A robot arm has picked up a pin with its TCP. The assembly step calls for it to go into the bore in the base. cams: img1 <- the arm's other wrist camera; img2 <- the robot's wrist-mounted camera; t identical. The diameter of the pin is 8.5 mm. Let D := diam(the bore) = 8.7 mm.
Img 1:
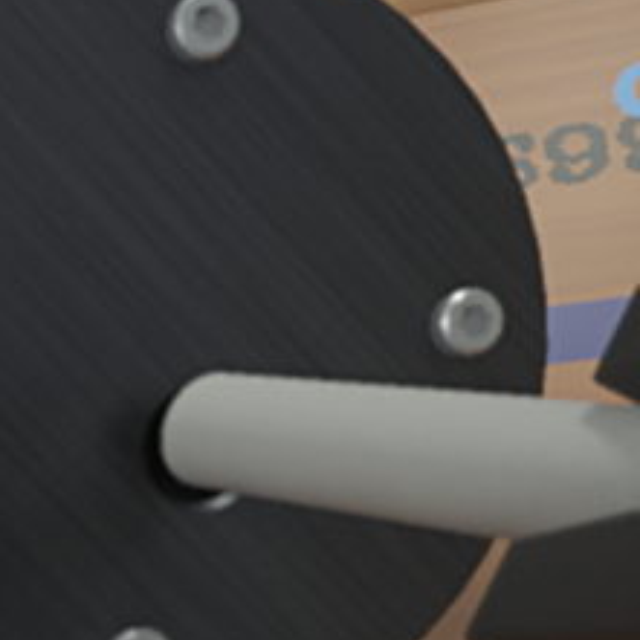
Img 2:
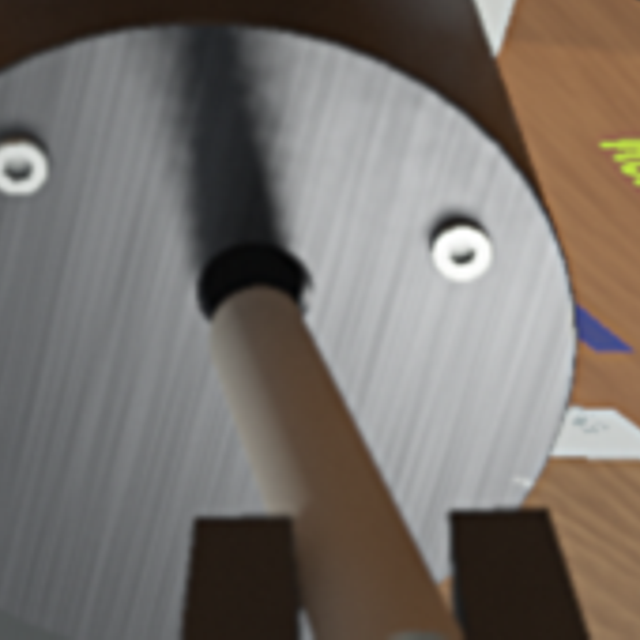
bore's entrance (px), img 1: (201, 448)
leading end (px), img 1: (210, 430)
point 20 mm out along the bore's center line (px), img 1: (362, 404)
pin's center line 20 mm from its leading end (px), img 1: (420, 456)
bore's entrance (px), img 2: (254, 291)
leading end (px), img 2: (258, 339)
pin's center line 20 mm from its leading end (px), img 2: (307, 453)
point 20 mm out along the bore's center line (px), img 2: (273, 467)
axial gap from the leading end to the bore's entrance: 0.38 cm
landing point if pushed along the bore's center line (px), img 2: (255, 308)
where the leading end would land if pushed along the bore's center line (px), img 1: (183, 437)

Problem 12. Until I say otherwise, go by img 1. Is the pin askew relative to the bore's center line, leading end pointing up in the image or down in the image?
up

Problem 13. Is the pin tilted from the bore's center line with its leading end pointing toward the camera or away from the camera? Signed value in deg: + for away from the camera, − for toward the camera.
-7

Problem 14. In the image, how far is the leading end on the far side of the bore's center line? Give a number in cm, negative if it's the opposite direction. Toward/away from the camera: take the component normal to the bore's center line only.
-0.12

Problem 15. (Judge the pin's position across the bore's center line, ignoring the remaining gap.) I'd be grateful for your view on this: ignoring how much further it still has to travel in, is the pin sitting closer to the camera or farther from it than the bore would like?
closer

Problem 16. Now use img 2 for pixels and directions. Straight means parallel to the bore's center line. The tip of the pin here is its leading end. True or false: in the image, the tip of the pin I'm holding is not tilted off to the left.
False

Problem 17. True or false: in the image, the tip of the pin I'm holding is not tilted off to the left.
False
